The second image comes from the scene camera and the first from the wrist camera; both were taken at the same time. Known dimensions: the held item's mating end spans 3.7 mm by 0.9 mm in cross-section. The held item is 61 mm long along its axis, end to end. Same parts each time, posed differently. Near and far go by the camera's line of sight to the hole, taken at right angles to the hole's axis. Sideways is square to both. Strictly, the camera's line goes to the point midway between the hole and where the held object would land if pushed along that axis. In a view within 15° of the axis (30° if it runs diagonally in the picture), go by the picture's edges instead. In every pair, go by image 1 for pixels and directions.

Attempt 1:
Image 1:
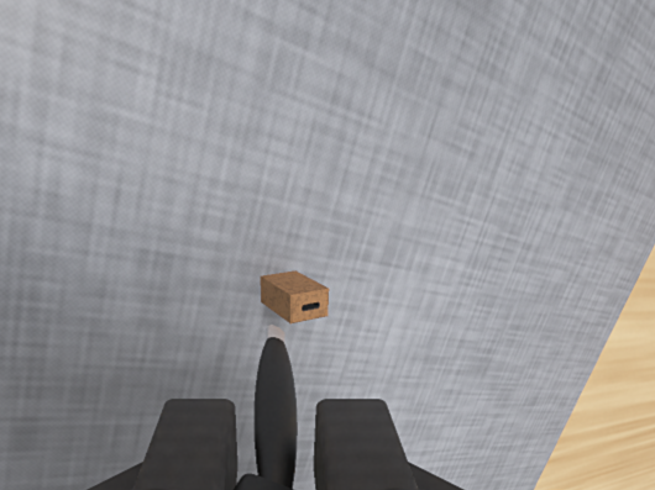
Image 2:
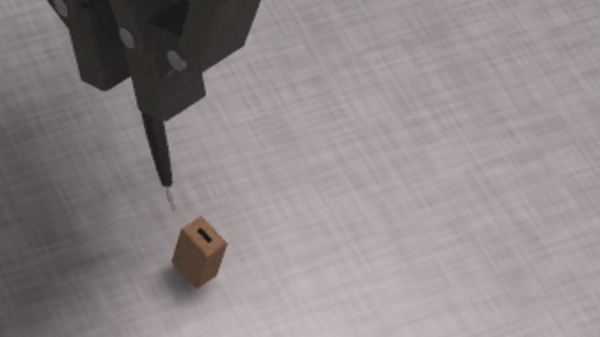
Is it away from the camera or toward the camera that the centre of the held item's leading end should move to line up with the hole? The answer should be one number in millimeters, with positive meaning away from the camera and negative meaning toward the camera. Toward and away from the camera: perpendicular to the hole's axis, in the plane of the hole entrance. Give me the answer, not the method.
+6
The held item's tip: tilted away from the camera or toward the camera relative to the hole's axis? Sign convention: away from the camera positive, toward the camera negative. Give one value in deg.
+20.2
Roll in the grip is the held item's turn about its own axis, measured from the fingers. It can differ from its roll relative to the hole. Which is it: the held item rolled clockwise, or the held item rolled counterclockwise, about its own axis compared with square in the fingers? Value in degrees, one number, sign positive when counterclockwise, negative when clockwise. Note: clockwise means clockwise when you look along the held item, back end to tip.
-26.9

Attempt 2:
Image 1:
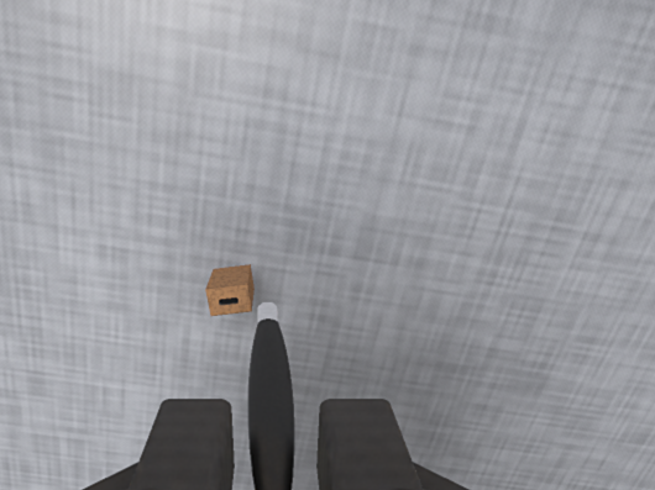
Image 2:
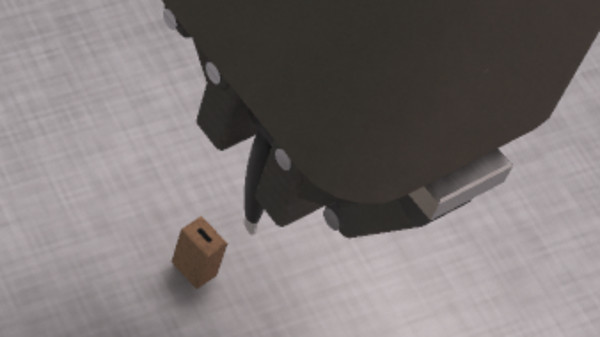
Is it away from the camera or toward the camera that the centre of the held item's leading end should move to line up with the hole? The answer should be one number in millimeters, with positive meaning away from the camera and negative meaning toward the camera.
+5
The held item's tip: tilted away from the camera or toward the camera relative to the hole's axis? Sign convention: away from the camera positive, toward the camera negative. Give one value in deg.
-8.7
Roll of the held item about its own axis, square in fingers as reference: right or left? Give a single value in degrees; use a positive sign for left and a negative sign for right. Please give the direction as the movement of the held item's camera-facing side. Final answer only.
-0.1

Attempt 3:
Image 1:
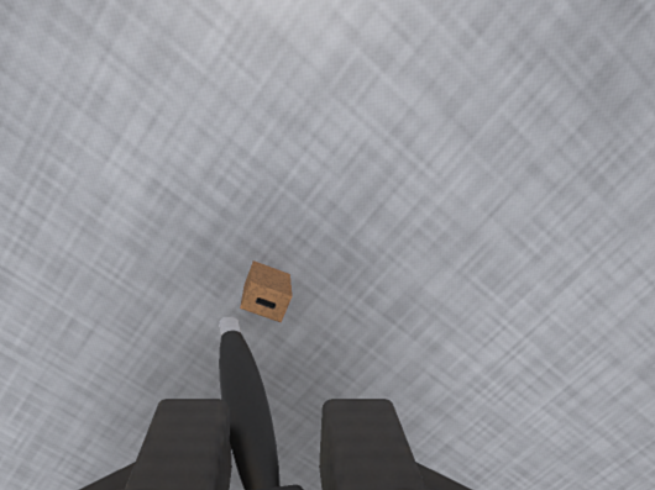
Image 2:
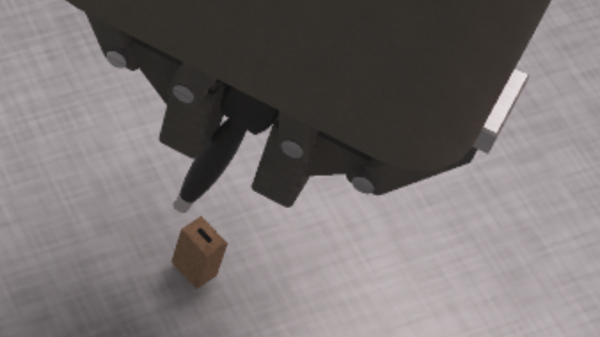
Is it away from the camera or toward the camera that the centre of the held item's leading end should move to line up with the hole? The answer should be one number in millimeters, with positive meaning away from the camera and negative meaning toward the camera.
-2
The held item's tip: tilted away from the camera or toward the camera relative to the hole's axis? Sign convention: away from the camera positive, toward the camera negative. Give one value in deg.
-2.3
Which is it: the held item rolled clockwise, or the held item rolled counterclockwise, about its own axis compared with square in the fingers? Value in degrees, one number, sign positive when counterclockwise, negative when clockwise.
-0.4

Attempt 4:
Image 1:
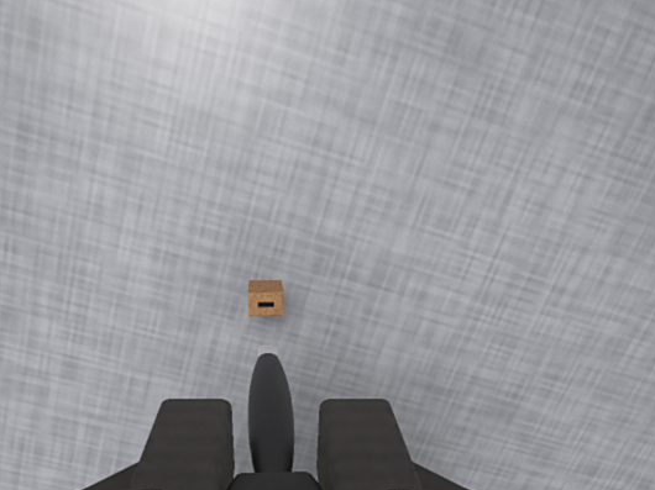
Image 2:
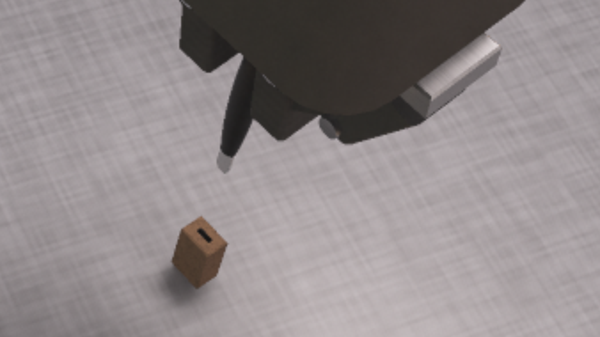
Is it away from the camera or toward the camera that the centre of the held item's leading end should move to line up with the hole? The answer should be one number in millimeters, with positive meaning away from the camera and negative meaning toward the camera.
-1
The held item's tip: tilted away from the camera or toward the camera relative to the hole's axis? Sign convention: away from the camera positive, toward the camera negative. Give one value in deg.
0.0
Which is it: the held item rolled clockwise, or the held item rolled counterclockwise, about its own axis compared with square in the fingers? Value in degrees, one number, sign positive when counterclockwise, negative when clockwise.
+0.1

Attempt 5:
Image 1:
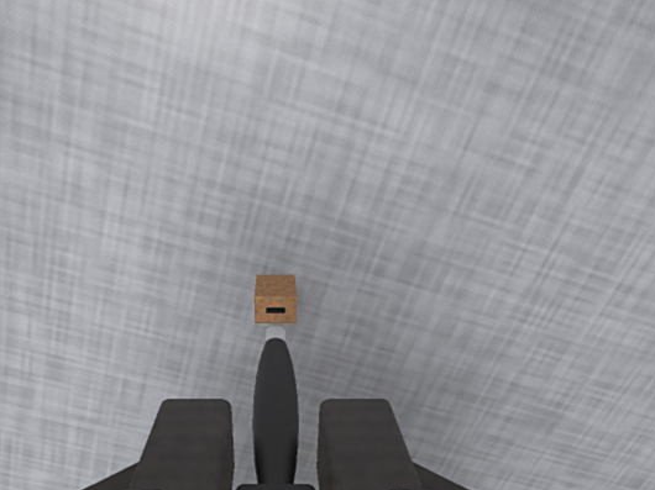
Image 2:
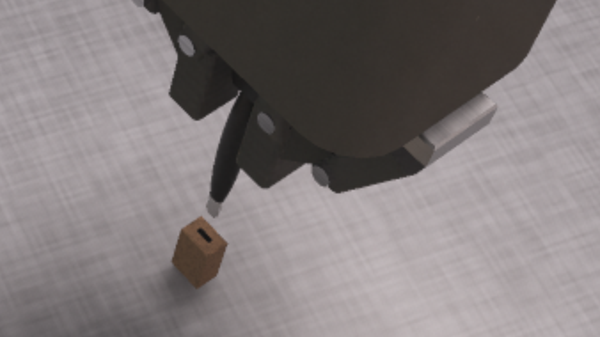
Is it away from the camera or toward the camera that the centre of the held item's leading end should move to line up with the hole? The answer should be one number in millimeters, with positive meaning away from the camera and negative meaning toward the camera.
0
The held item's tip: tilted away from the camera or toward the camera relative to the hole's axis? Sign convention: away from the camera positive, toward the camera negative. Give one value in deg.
0.0
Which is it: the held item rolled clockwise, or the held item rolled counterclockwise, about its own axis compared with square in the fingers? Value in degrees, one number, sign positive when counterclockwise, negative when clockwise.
0.0

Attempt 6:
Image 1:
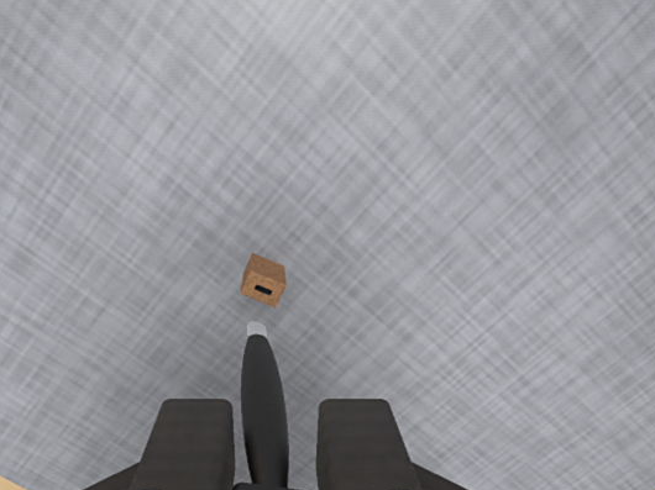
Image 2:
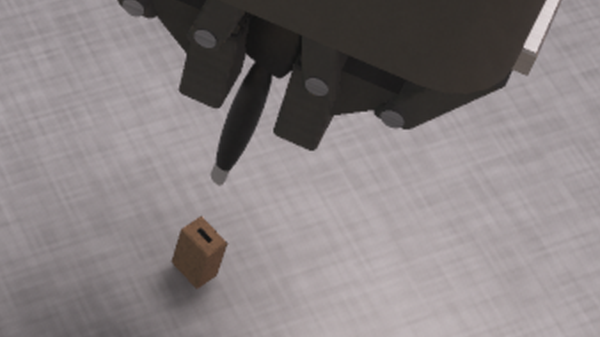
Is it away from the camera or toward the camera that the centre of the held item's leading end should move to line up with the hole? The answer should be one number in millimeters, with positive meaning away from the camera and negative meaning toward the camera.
+1
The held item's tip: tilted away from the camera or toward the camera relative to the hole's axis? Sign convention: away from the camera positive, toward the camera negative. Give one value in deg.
-1.2
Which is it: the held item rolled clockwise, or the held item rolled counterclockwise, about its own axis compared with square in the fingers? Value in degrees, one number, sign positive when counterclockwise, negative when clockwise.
-14.3
